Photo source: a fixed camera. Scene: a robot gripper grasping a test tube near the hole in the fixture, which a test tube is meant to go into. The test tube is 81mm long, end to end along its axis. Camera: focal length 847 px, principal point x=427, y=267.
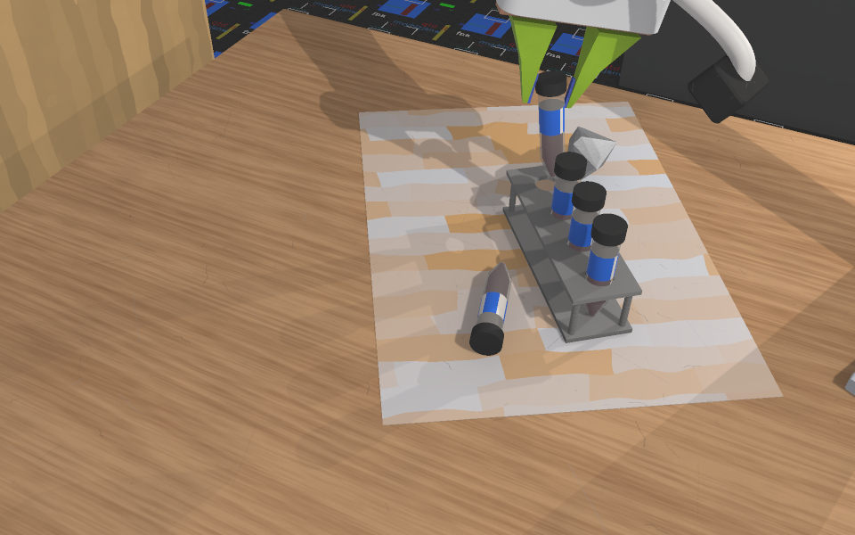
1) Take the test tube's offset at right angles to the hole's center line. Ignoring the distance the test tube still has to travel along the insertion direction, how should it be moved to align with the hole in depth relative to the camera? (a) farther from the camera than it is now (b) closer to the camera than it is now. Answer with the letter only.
b

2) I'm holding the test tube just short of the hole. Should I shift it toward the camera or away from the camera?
I should shift it toward the camera.

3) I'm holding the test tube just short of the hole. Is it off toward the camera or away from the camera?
It's off away from the camera.

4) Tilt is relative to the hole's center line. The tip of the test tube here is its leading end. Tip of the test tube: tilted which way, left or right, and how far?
8° to the right

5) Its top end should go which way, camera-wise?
Toward the camera.

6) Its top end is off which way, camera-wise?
Away from the camera.

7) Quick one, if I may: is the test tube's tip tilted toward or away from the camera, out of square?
Toward

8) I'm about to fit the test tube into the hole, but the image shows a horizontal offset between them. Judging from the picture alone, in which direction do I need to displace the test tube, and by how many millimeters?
Left, 3.3 mm.

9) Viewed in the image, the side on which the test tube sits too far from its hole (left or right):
Right
